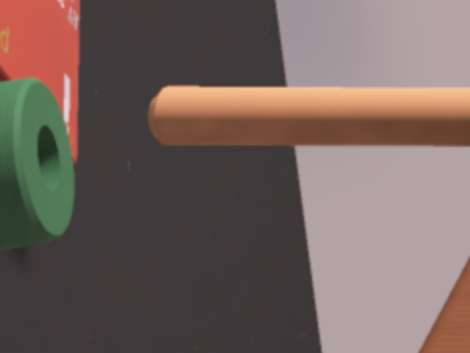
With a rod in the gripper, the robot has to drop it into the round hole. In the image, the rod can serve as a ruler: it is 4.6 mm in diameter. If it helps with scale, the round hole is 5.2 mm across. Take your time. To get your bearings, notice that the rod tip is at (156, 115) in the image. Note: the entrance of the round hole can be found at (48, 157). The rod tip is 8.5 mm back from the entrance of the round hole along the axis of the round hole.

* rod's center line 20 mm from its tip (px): (408, 117)

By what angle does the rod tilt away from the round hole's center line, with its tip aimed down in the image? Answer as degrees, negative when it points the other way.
-10
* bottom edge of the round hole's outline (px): (53, 190)
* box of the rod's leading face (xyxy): [148, 97, 164, 134]

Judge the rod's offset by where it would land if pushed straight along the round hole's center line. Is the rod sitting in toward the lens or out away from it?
in

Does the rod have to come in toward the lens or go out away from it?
out
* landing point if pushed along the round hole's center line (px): (42, 134)

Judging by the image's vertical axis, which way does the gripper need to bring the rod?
Down

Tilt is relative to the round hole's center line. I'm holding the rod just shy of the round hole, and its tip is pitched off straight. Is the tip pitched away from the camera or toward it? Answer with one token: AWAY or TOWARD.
AWAY

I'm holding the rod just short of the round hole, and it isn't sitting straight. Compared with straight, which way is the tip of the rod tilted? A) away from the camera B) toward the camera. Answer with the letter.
A
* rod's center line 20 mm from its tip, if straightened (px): (411, 73)
